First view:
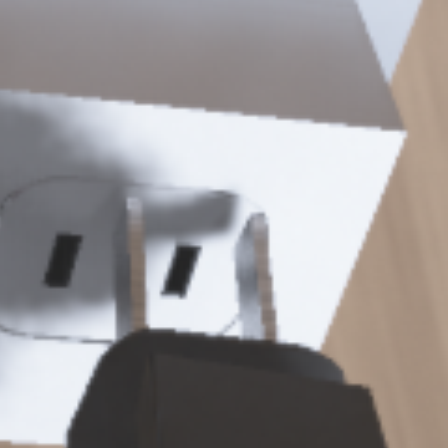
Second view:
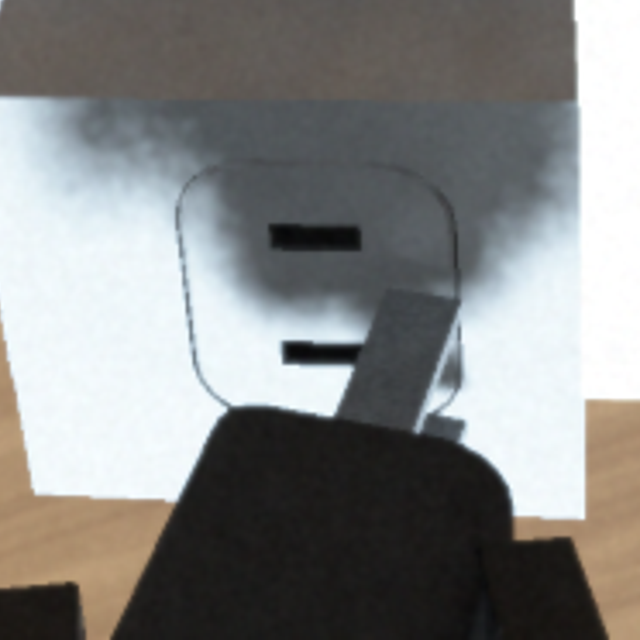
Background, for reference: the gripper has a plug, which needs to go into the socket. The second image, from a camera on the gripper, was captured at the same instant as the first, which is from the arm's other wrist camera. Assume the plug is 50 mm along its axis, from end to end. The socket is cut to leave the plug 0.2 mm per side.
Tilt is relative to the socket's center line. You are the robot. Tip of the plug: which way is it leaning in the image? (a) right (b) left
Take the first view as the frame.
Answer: a

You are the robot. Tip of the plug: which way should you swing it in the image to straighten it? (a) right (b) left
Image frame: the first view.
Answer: b

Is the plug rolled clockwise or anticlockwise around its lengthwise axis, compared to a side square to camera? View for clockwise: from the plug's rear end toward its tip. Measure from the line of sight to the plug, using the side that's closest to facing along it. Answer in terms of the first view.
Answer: Clockwise

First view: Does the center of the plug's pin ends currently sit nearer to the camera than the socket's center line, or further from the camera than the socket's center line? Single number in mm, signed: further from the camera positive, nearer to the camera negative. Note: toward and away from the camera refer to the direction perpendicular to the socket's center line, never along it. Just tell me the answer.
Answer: -7

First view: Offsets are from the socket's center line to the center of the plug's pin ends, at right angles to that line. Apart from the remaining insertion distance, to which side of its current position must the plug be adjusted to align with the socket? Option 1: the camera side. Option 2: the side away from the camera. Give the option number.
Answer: 2

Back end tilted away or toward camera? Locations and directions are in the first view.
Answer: away
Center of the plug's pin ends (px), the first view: [188, 221]
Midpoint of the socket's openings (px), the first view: [122, 266]
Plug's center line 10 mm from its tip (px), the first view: [194, 307]
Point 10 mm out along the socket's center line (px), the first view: [133, 339]
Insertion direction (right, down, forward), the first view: [-0.08, -0.54, 0.84]
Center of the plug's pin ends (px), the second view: [428, 358]
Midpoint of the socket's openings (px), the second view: [320, 297]
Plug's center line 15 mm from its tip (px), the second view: [381, 482]
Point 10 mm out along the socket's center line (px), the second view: [310, 380]
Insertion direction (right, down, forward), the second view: [0.17, -0.48, 0.86]
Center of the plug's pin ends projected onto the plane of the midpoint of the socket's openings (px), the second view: [429, 341]
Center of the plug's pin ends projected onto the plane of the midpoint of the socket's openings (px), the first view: [185, 207]
